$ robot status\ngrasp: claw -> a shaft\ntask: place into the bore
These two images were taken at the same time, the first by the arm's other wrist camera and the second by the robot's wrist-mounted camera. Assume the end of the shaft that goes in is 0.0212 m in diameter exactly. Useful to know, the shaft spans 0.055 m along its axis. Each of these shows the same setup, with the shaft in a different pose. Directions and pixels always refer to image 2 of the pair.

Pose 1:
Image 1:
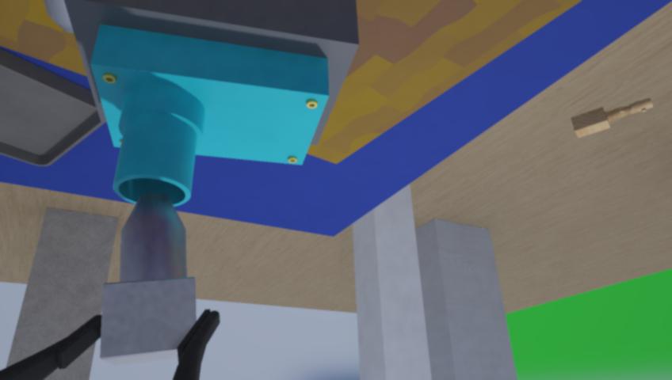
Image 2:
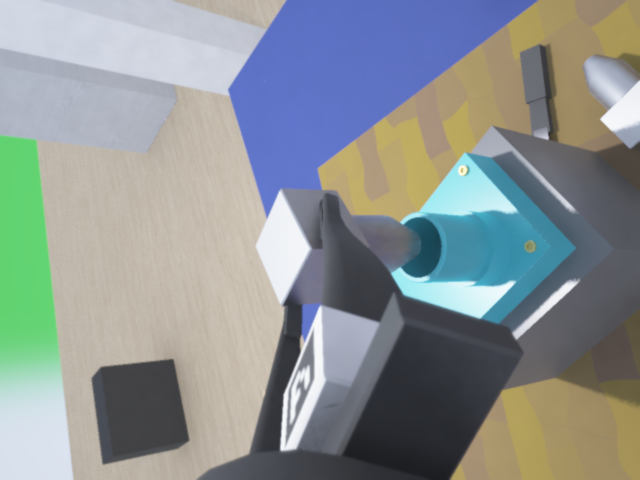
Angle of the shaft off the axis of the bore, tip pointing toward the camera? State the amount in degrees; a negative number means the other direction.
7
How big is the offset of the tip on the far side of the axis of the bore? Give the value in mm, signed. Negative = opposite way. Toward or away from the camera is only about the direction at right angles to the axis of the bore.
2.0
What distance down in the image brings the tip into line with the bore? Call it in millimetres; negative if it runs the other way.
1.1

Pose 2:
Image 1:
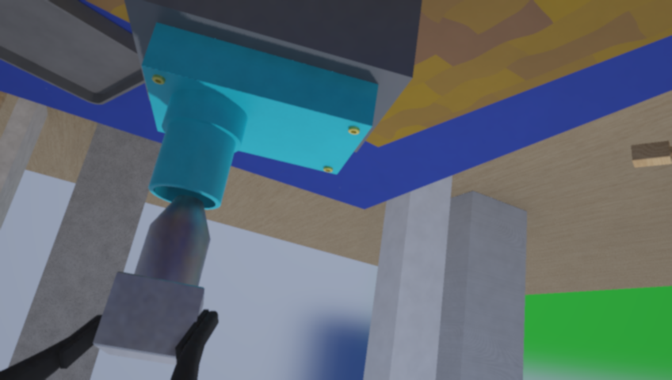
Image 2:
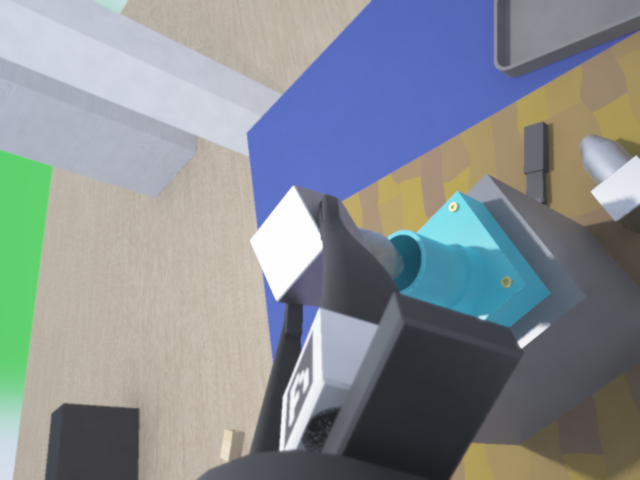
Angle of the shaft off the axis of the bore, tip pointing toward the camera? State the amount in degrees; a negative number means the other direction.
-5
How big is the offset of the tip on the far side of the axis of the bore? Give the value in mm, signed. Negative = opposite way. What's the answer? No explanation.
1.3
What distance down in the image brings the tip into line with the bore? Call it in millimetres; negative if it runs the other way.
-1.5
